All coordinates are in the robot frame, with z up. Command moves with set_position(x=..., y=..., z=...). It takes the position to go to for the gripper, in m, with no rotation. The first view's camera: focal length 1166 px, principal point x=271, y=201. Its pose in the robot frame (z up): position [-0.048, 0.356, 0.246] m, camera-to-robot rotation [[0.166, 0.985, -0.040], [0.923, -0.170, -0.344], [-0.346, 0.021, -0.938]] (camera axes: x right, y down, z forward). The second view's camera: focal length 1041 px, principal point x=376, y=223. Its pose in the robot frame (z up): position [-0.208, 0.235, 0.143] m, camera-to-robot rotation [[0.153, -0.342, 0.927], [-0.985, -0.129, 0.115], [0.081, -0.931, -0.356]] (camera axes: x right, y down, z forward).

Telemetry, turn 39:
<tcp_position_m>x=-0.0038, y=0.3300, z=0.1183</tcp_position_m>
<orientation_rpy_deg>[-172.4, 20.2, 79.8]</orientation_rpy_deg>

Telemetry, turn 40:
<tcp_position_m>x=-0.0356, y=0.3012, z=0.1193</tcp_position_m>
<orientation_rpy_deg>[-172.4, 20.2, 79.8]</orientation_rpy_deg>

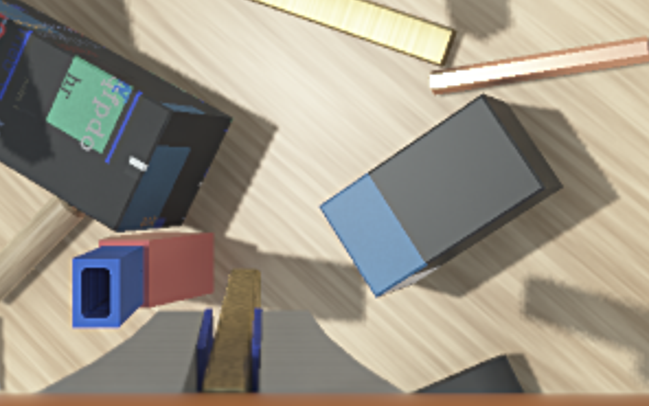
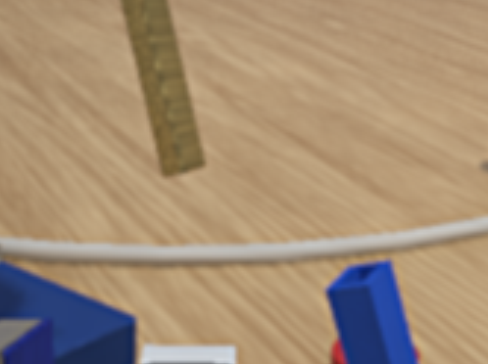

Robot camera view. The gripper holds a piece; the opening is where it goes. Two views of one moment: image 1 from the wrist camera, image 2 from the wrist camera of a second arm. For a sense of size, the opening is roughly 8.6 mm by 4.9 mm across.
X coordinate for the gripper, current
-0.0356 m
